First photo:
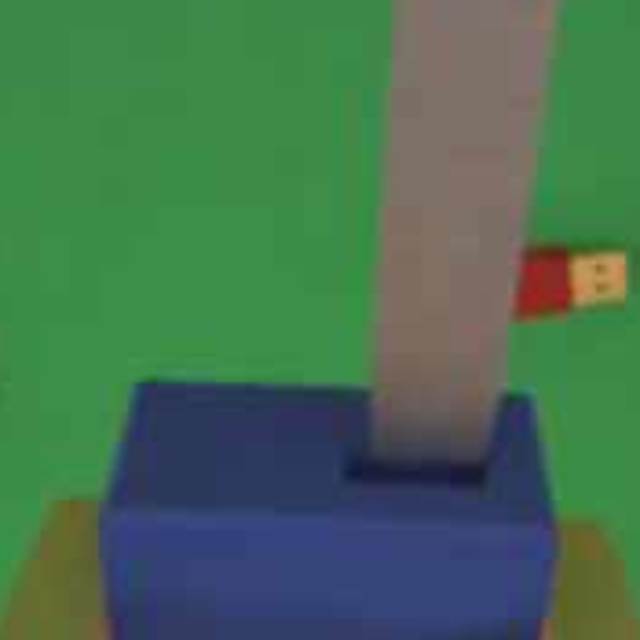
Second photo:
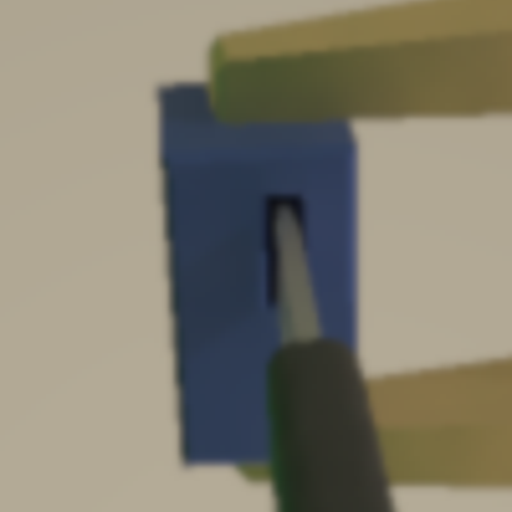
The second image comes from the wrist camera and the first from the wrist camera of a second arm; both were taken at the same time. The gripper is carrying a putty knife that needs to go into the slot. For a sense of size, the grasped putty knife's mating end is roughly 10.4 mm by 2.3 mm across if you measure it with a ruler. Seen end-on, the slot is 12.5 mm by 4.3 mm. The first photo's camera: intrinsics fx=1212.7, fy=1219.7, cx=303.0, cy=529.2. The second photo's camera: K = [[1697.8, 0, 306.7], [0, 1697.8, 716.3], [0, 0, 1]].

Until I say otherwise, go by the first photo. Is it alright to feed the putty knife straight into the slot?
Yes. It's lined up and straight, so guide it straight in.
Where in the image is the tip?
[426, 454]
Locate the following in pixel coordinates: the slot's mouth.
[418, 467]
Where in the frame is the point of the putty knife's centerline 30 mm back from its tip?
[465, 98]
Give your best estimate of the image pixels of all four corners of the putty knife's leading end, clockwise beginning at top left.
[370, 448], [482, 453], [483, 461], [370, 456]
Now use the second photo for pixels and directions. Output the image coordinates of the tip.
[284, 251]
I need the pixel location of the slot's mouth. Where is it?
[284, 252]
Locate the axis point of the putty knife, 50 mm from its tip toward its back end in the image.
[324, 472]
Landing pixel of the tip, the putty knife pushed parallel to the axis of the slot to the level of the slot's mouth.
[283, 247]
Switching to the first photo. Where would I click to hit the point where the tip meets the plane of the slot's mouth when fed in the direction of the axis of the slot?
[425, 466]
